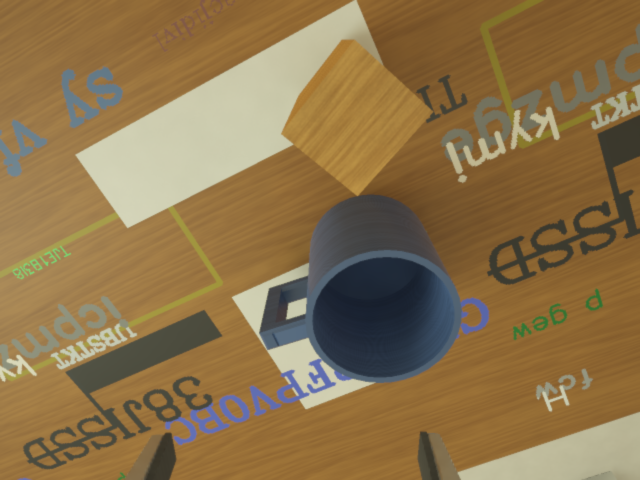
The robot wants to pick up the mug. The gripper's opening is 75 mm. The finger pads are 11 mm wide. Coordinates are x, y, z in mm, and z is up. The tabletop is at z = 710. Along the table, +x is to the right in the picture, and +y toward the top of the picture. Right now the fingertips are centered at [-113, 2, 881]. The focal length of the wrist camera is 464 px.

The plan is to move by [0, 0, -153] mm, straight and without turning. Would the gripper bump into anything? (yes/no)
no
